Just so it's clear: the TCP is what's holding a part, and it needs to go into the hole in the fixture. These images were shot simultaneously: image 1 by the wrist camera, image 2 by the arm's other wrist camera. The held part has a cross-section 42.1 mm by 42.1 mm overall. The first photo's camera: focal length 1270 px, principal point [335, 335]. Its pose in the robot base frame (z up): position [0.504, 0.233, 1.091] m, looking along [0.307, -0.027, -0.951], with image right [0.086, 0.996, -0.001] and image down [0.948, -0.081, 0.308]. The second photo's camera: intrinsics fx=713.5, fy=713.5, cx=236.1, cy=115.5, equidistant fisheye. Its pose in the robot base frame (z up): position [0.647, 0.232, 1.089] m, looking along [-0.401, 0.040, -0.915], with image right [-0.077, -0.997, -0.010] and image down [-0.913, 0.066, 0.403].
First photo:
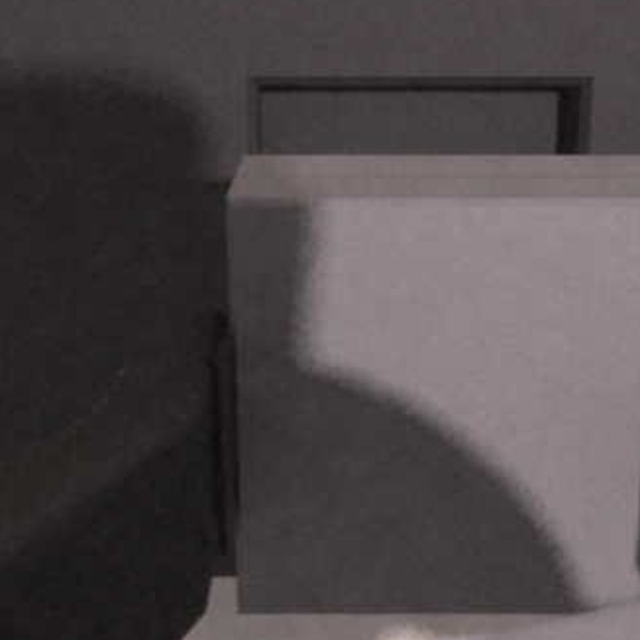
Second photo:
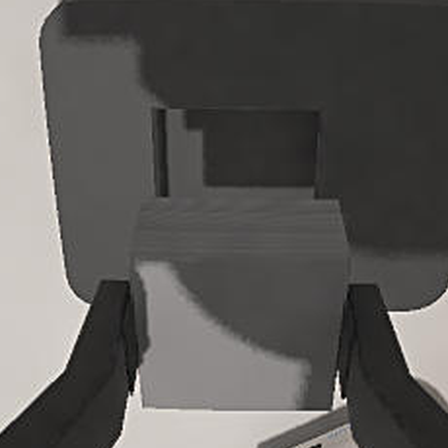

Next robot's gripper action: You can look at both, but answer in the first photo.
It's lined up and straight, so slide it straight in.
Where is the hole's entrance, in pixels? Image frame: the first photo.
[416, 245]
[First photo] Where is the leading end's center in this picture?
[437, 342]
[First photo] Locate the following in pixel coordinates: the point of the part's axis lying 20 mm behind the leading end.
[452, 407]
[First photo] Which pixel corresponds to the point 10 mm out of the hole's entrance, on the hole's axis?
[420, 263]
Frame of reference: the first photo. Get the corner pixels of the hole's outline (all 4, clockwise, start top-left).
[256, 86], [583, 86], [565, 392], [261, 392]
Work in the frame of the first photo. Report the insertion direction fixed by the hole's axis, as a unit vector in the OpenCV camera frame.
[0.00, -0.31, 0.95]
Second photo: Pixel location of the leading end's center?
[239, 276]
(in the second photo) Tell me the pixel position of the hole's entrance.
[239, 185]
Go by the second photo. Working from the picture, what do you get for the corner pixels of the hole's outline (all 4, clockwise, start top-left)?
[156, 110], [323, 112], [314, 251], [162, 249]
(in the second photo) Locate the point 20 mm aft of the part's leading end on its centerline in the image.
[238, 333]
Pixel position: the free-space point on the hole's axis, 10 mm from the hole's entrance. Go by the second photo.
[238, 203]
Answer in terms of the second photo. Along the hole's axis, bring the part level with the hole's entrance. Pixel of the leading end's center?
[240, 184]
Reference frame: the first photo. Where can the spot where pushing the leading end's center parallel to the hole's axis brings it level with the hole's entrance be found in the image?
[414, 248]
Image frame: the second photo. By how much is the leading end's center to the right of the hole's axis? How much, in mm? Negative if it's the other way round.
0.3
